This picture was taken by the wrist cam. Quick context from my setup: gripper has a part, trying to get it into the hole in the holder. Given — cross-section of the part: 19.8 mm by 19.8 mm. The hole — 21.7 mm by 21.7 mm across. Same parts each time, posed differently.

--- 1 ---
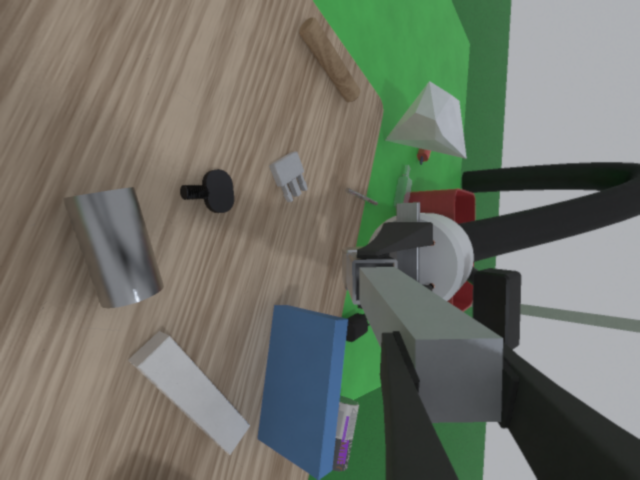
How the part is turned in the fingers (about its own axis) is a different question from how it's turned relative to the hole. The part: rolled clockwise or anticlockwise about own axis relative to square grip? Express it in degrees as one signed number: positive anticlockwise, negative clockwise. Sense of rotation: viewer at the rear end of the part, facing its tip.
0
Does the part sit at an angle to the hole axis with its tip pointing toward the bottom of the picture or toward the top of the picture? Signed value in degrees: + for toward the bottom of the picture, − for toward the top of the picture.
0
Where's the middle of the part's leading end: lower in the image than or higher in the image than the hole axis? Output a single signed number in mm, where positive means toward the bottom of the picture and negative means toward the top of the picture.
0.0
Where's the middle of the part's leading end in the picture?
[377, 284]
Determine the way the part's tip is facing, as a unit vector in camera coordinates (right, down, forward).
[0.00, -0.07, 1.00]
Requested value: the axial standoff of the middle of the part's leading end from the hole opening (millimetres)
7.2 mm

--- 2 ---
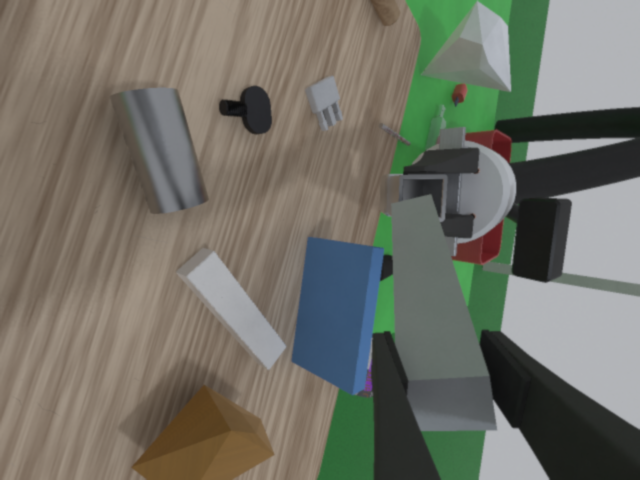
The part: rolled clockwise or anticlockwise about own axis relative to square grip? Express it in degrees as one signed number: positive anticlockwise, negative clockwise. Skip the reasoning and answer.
18
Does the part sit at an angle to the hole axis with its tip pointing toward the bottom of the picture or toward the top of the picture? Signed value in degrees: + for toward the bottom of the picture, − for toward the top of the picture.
-19
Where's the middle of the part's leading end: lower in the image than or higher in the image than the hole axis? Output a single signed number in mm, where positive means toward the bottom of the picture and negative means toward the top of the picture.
8.2
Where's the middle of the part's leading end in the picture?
[414, 216]
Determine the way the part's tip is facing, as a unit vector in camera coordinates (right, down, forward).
[0.18, -0.50, 0.85]
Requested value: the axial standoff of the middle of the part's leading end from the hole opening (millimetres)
16.8 mm

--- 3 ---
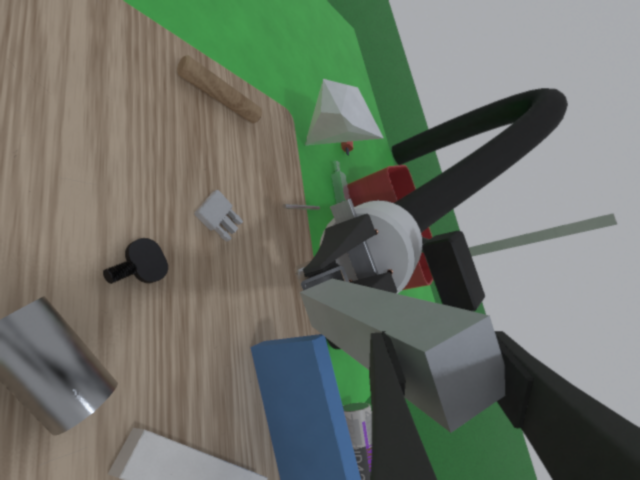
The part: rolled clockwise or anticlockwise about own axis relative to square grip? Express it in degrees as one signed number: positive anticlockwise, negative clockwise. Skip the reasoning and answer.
19
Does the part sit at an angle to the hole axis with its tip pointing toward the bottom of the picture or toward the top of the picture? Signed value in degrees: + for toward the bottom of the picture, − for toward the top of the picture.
3
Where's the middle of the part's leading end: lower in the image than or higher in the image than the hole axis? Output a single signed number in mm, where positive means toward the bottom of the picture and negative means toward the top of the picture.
2.1
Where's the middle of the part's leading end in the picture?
[322, 302]
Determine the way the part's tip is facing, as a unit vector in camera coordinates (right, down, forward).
[-0.32, 0.03, 0.95]
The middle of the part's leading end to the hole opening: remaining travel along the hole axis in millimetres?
Unclear from nearly end-on: probably 3 to 22 mm. A side view would help.

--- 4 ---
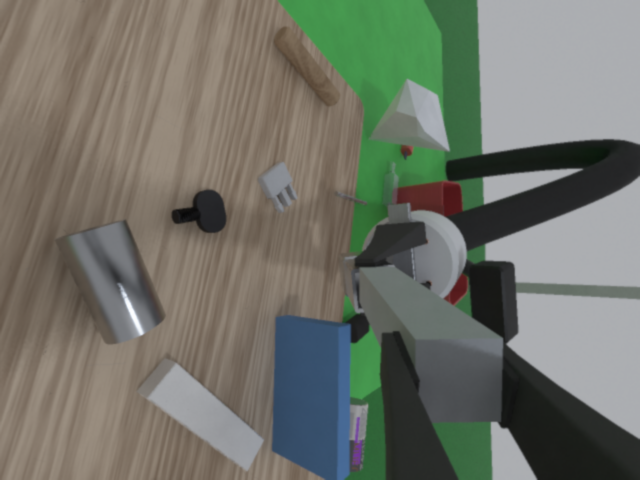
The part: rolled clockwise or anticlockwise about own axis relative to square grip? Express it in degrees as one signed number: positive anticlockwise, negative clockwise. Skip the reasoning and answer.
0
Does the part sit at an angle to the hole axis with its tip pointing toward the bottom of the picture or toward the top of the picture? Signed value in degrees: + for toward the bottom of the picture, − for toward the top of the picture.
0
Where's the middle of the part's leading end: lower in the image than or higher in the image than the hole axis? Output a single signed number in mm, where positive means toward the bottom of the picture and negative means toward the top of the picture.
-4.7
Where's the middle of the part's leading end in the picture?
[377, 284]
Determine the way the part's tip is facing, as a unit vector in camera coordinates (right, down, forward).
[0.00, -0.07, 1.00]
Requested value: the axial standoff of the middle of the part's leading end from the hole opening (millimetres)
9.6 mm

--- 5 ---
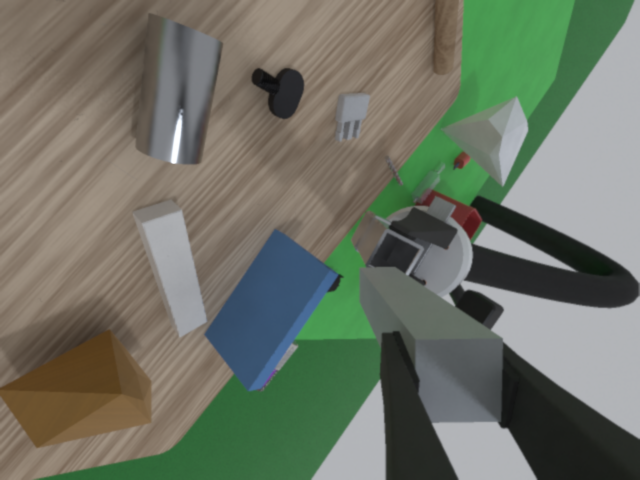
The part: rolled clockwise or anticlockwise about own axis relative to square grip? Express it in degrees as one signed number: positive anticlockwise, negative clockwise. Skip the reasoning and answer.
0
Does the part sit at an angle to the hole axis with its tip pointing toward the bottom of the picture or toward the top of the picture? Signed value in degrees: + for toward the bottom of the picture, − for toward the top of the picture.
9
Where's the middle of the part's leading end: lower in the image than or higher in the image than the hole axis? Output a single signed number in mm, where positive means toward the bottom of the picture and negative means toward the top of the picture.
11.9
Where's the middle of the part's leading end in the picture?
[377, 284]
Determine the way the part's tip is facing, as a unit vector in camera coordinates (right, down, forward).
[0.00, -0.07, 1.00]
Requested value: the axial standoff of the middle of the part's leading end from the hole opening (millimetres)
13.6 mm

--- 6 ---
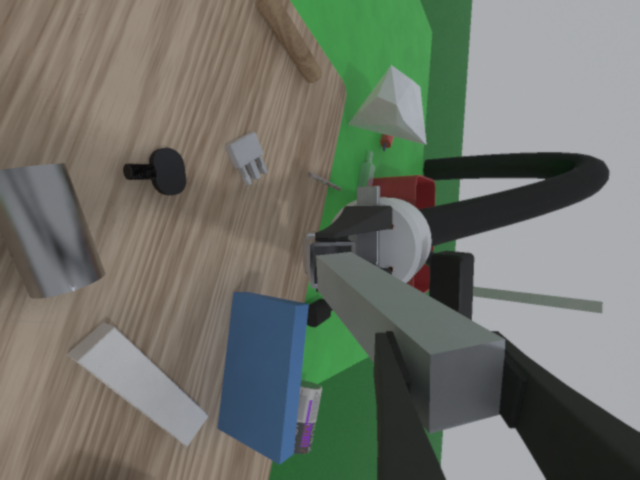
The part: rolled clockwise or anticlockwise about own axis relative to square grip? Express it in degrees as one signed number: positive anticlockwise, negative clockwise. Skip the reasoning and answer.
2
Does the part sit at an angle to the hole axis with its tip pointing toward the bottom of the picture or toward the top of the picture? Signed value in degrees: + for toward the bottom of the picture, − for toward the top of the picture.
-3
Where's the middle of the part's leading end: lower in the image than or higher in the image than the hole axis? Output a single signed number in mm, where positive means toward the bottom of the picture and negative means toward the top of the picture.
1.8
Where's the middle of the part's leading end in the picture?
[334, 271]
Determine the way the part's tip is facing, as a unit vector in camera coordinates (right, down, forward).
[-0.25, -0.16, 0.95]
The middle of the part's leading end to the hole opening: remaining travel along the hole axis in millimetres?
Unclear from nearly end-on: probably 3 to 22 mm. A side view would help.

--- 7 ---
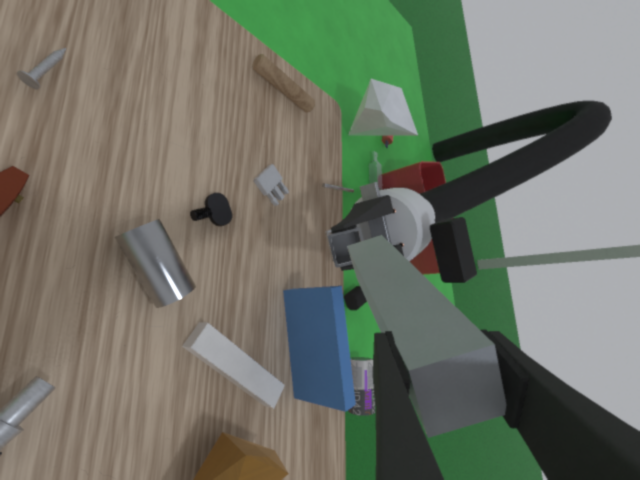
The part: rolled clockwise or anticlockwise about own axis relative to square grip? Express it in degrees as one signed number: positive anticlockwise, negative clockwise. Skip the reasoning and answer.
17
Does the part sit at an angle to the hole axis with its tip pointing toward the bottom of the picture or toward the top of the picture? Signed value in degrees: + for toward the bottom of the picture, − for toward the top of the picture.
-10
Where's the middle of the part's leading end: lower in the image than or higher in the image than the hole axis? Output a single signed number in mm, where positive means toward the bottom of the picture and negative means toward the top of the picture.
-1.7
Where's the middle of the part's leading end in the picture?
[369, 257]
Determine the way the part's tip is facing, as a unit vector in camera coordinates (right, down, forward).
[-0.05, -0.25, 0.97]
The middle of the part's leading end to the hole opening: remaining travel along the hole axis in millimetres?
Unclear from nearly end-on: probably 64 to 89 mm. A side view would help.

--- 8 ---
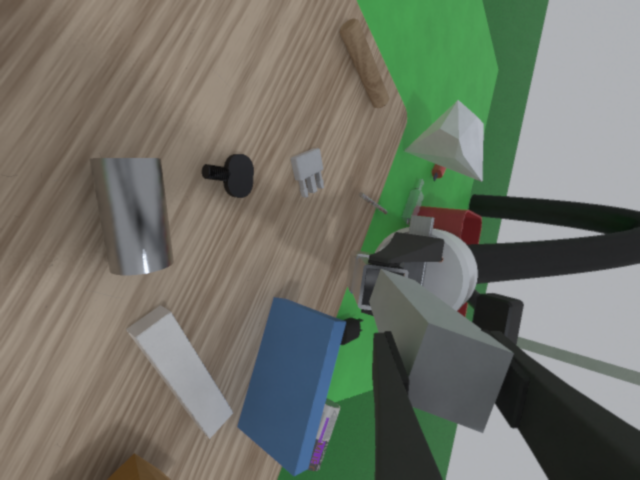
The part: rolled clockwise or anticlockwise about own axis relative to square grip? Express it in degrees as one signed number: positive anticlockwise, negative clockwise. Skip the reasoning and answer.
-20
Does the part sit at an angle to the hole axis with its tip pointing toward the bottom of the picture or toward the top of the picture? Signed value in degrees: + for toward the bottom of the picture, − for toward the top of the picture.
2
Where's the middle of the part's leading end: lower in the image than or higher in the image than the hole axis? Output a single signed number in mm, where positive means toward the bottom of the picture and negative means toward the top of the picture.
-0.8
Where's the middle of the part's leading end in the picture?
[391, 291]
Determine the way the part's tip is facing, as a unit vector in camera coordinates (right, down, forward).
[0.09, -0.03, 1.00]
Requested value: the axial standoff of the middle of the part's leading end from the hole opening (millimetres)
7.9 mm
